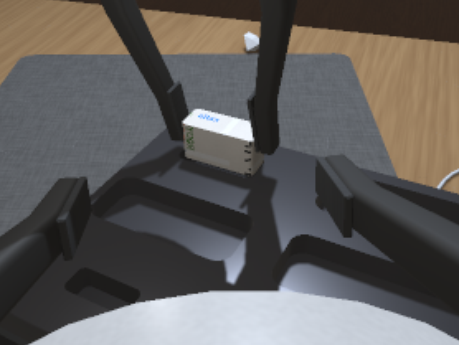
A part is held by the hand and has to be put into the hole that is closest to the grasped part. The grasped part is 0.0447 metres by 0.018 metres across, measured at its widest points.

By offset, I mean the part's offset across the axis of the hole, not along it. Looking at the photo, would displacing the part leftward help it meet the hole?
Yes
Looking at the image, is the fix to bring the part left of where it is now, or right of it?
The fix is to bring it left.
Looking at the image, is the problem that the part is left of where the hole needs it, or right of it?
It's right of it.
